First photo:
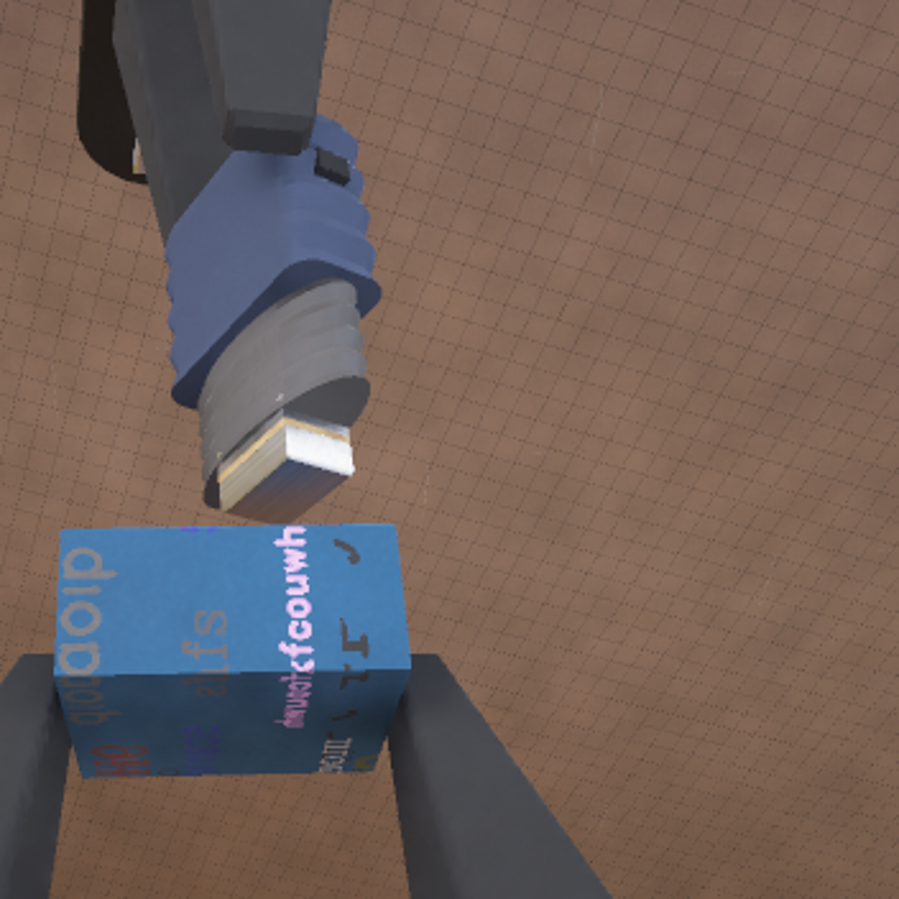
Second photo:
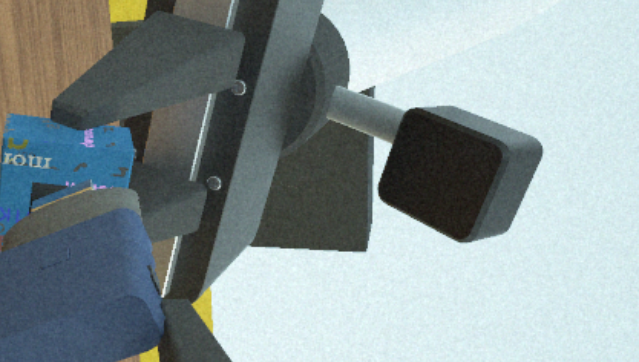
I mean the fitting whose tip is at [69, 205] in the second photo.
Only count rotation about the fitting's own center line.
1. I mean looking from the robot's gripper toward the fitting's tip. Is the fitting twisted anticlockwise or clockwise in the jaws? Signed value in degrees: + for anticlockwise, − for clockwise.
+23

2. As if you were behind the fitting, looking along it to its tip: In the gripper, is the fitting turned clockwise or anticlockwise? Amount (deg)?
anticlockwise, 23°

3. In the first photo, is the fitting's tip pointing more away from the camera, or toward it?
toward
